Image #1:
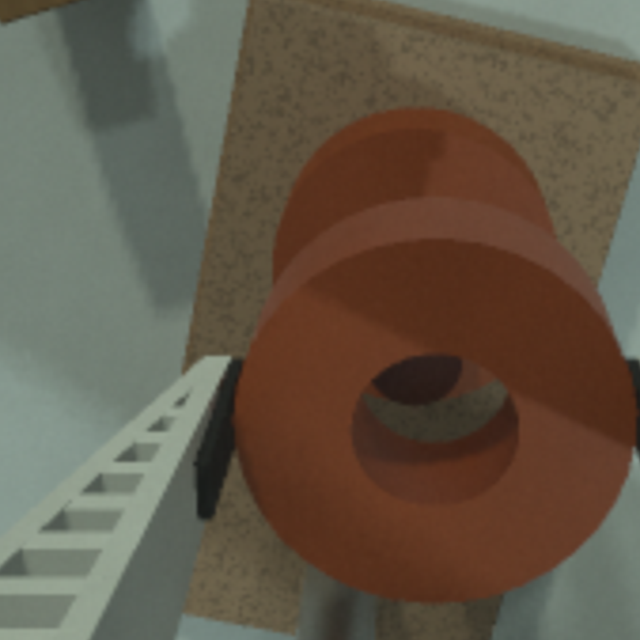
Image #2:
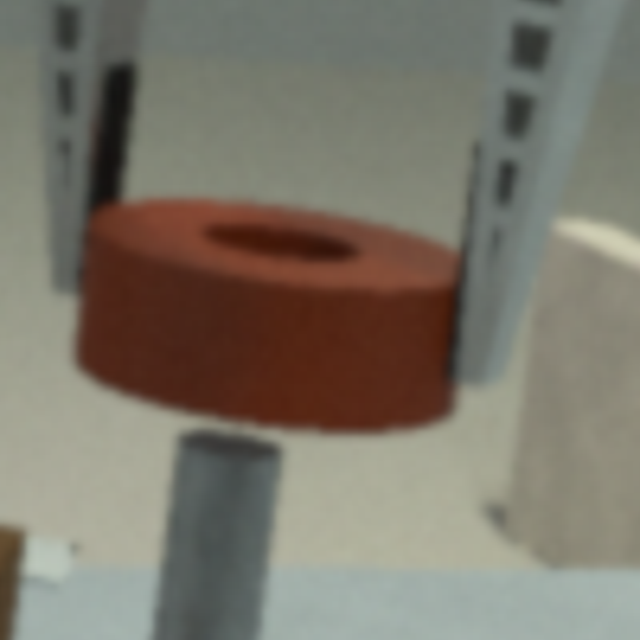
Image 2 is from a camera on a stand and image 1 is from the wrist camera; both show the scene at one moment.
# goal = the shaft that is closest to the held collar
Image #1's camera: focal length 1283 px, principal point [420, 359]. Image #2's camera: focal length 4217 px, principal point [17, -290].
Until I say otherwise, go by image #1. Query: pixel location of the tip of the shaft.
[414, 362]
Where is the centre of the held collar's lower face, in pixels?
[434, 373]
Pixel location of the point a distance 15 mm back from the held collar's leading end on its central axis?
[434, 414]
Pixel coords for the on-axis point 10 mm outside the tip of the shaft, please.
[414, 386]
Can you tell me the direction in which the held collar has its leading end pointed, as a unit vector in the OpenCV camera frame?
[0.00, -0.38, 0.92]
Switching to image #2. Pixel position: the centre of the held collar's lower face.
[263, 382]
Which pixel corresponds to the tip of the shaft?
[230, 444]
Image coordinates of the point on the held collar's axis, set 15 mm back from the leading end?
[276, 280]
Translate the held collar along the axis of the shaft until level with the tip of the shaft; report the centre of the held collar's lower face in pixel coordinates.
[255, 446]
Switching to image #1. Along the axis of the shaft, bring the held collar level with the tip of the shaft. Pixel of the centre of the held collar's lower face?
[433, 350]
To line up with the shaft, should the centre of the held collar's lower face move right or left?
left
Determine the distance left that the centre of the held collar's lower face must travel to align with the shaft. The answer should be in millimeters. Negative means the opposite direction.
+3.1
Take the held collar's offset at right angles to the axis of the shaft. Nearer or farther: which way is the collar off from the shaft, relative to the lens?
Nearer
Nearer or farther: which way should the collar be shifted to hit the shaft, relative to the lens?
Farther
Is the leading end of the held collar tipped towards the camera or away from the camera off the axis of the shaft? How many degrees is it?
0°
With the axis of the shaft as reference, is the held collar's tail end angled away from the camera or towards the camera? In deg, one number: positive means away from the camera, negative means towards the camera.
0
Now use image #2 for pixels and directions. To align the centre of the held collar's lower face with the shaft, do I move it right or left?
left
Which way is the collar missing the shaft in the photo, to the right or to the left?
It's missing it to the right.
